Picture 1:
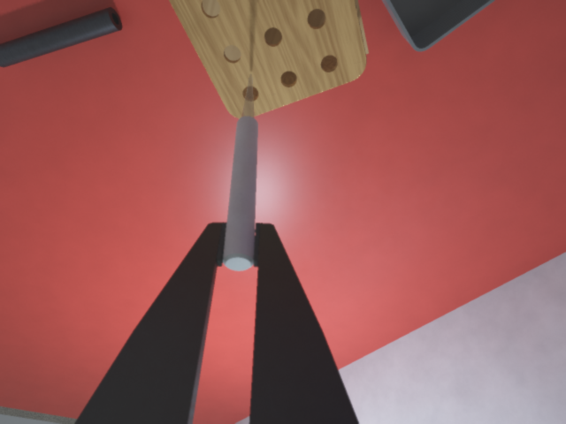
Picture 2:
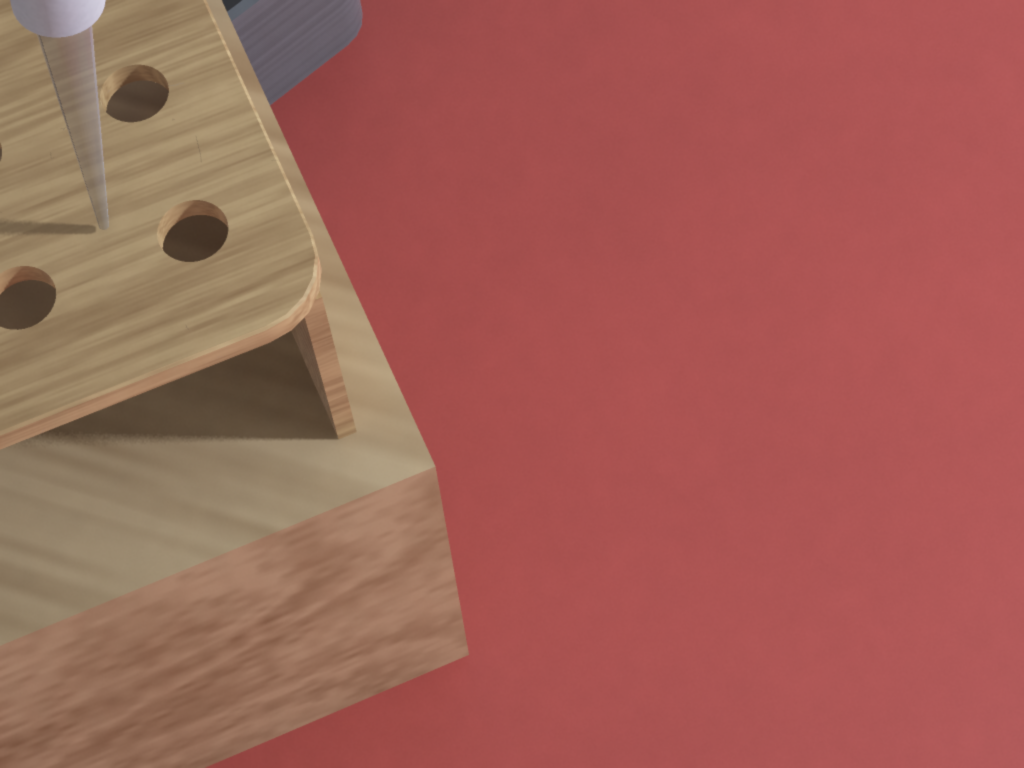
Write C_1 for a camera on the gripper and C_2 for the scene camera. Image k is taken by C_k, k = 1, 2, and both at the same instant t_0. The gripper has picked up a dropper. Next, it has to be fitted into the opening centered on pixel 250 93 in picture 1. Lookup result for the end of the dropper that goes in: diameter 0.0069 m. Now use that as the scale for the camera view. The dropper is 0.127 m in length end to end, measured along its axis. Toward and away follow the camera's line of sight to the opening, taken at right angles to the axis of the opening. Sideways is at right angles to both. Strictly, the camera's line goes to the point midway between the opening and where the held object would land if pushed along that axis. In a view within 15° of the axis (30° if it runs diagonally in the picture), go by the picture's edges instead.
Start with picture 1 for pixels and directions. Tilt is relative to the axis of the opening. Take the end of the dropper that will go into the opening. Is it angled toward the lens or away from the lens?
Toward the lens

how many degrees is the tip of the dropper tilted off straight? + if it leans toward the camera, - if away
+6.1°

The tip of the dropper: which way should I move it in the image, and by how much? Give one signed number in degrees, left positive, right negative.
-2.2°

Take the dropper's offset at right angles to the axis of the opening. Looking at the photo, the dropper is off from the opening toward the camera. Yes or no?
Yes
